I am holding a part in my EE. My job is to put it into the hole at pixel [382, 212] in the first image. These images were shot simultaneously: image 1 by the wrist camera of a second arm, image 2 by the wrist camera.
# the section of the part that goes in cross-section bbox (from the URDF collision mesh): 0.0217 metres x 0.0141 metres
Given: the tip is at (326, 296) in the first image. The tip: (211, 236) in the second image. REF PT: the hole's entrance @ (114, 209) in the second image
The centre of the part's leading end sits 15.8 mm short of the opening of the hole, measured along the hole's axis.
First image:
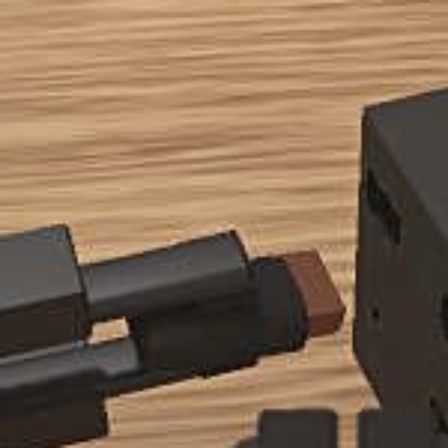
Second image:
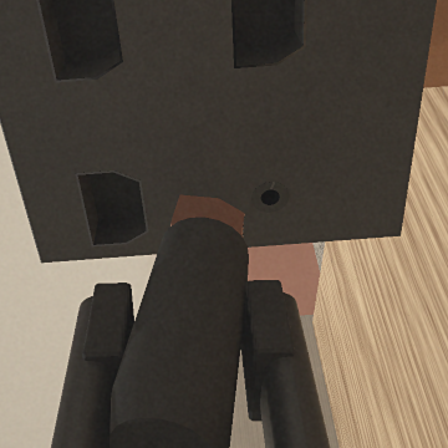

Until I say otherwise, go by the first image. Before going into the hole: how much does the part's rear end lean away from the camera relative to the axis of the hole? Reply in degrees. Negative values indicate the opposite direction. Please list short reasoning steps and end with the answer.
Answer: If it were straight, the part would be seen about 76° from end-on
It's seen about 67° from end-on
Its rear end leans 76 - 67 = 9° closer to the camera, so its tip points farther from the camera
=> -9
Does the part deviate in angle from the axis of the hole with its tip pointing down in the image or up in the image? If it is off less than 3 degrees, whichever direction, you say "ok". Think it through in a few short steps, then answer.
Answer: Tip at (326, 296)
50 mm back along its center line: (144, 323)
If it were straight, that would be at (143, 344)
The difference has a component of 20.9 px up in the image
At about 3.96 px/mm, that's 20.9 / 3.96 = 5.3 mm
Its rear end leans asin(5.3 / 50) = 6° that way, so its tip points down in the image
=> down
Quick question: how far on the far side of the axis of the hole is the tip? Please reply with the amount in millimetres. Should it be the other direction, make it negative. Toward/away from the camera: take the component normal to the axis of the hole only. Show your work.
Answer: The first image: tip at (326, 296), hole at (382, 212)
The second image: tip at (211, 236), hole at (114, 209)
Let g be the gap along the axis, d the offset away from the first image's camera, and s the offset downward in the first image
s ≈ 17.3 mm
In the first image it looks 20.0 mm out along the axis: 0.95 g + 0.31 d - 0.01 s = 20.0
In the second image it looks 22.3 mm across the axis (right is positive): 0.9 d + 0.43 s = 22.3
Solving: g = 15.8 mm, d = 16.5 mm
=> 16.5
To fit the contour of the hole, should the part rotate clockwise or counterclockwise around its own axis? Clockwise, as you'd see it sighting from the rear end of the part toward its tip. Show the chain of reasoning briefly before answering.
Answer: Across its tip, its midline runs from (311, 266) to (341, 327)
Matched to the hole, that would run from (311, 268) to (342, 325)
So it's rolled about 4° clockwise
=> counterclockwise
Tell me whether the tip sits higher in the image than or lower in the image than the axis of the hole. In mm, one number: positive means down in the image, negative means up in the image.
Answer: 17.3
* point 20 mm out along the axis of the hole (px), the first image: (309, 231)
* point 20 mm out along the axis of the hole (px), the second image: (105, 264)
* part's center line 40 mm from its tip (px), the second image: (178, 393)
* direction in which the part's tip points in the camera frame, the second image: [0.16, -0.50, 0.85]
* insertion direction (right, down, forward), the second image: [-0.03, -0.51, 0.86]
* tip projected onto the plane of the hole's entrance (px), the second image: (208, 195)
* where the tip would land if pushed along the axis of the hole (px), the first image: (381, 281)
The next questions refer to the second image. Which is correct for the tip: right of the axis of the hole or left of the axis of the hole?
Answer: right
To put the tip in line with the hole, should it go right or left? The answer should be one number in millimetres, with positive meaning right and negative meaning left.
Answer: -23.3
